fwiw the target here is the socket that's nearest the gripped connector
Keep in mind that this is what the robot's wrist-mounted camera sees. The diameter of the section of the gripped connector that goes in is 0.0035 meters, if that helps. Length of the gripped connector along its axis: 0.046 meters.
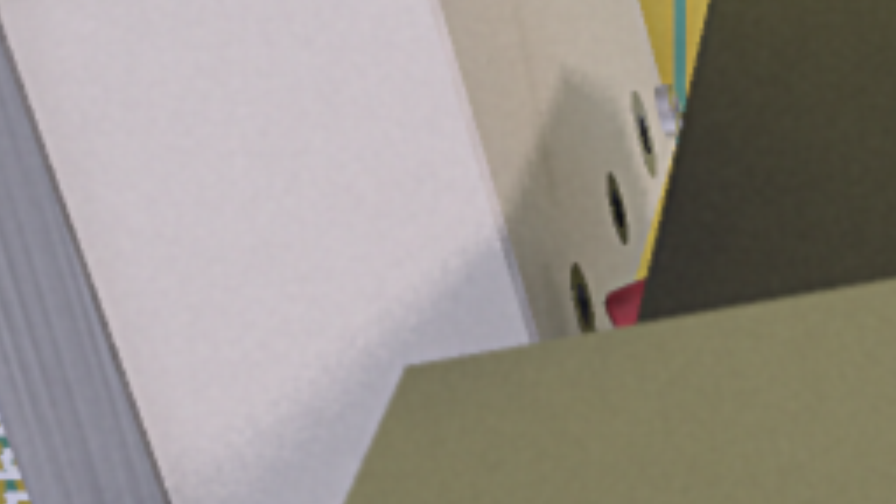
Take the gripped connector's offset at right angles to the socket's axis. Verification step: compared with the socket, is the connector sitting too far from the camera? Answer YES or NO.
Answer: NO

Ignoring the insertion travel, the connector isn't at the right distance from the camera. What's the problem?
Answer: It's too close to the camera.
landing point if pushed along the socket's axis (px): [577, 322]
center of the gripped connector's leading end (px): [610, 314]
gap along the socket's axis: 2.8 mm
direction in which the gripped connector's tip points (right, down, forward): [-0.92, 0.39, 0.05]
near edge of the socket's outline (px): [578, 305]
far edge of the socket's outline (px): [587, 303]

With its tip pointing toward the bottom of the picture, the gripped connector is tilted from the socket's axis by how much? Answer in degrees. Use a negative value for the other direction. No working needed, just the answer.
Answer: 10

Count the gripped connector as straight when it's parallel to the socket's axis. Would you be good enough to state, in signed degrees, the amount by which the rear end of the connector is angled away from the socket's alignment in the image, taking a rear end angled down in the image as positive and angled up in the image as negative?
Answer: -10°
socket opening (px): [583, 304]
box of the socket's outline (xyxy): [576, 282, 589, 327]
